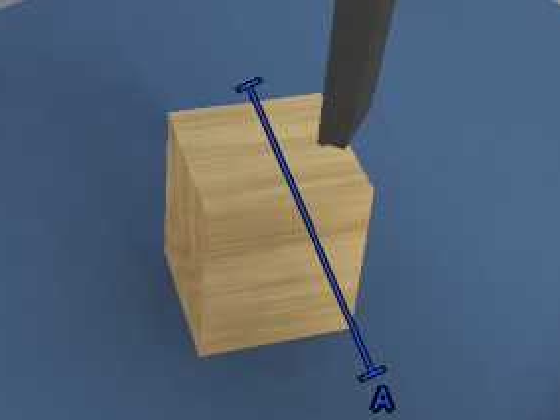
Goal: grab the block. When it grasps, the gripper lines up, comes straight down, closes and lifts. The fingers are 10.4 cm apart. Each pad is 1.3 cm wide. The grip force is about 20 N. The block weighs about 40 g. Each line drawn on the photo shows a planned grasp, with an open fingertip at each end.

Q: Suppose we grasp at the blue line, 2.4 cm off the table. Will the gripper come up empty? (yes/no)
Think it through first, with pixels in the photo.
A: Open fingertips: (248, 84) and (372, 373)
Way in: clear.
The fingers overlap it by 2.2 cm from their tips.
Width at the pads: 3.6 cm
Once gripped, the pads press on it head-on.
Weight: about 40 g
Center of mass: (261, 222), 1.1 cm horizontally from the middle of where it's gripped
The pads can hold that.
Answer: no
